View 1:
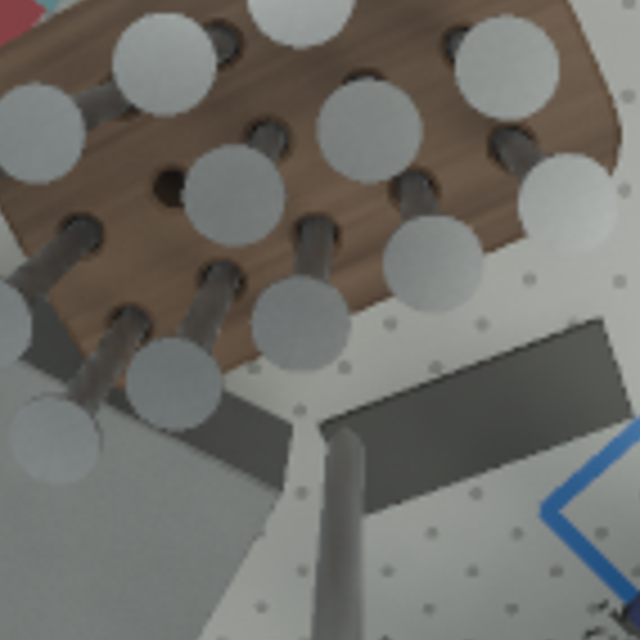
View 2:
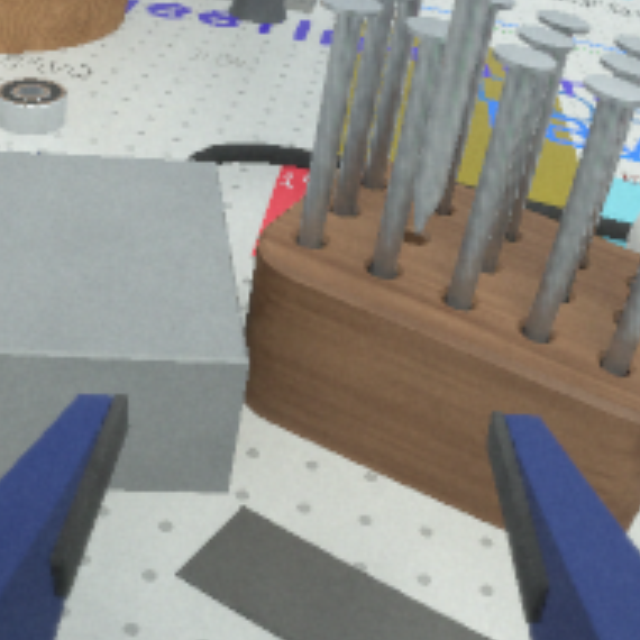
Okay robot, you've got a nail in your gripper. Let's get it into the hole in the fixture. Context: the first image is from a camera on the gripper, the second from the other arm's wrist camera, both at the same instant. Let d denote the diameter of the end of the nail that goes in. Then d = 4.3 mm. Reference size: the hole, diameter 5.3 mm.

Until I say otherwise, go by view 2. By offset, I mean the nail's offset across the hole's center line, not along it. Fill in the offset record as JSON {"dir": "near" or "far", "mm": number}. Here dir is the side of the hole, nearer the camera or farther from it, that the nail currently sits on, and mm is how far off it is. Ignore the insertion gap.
{"dir": "near", "mm": 34}

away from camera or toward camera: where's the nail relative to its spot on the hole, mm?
toward camera, 34 mm

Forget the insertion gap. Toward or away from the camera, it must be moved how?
Away from the camera
